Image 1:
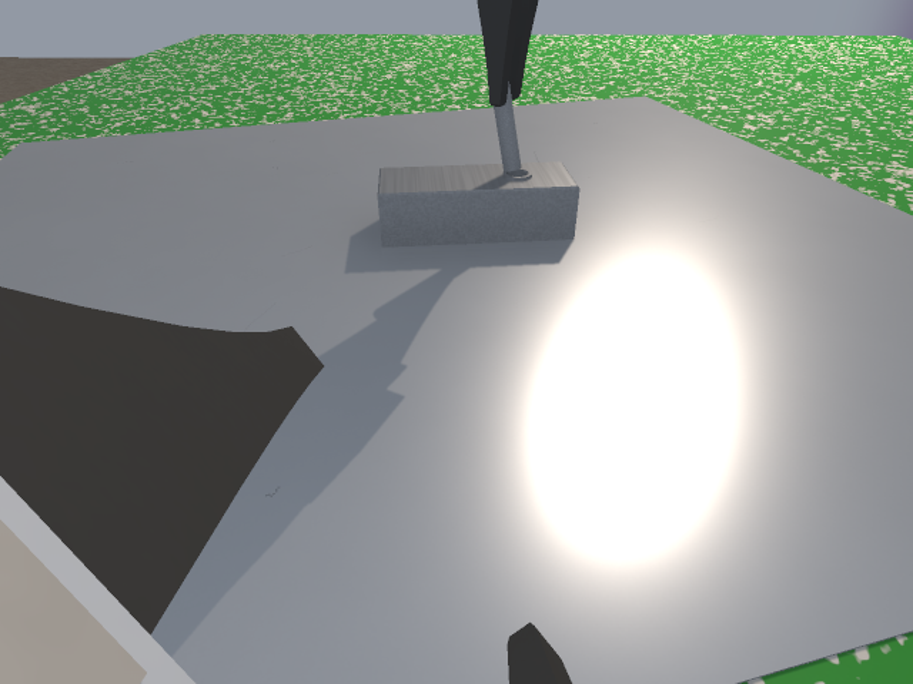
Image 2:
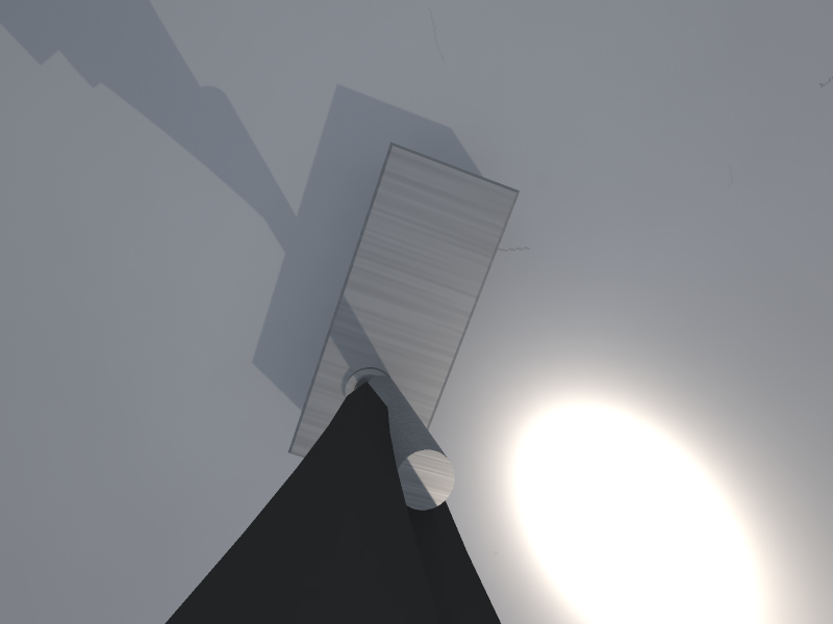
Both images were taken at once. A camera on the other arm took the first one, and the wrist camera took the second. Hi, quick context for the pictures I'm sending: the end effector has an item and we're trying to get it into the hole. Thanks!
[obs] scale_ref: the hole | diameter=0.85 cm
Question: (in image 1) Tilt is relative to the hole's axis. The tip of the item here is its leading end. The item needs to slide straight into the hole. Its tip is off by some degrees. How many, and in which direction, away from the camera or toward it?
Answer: 5 degrees, toward the camera.
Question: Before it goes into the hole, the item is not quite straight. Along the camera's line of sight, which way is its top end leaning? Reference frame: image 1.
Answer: Away from the camera
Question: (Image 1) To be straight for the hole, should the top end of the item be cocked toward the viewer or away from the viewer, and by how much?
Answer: Toward the viewer, 5°
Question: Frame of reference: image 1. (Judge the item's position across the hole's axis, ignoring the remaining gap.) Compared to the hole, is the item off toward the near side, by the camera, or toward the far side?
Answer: Toward the far side, 2.2 mm.
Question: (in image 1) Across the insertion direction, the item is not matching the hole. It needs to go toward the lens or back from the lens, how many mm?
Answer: Toward the lens, 2.2 mm.
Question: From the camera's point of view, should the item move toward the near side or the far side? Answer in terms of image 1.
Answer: Toward the near side.
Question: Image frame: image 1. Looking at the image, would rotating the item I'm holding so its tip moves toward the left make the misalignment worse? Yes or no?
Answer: No
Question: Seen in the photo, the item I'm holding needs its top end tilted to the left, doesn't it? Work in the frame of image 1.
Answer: No
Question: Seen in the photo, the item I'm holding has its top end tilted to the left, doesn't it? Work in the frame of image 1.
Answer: Yes
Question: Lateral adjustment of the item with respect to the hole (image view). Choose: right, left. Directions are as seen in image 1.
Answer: Right
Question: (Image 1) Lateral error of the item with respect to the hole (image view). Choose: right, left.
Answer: Left
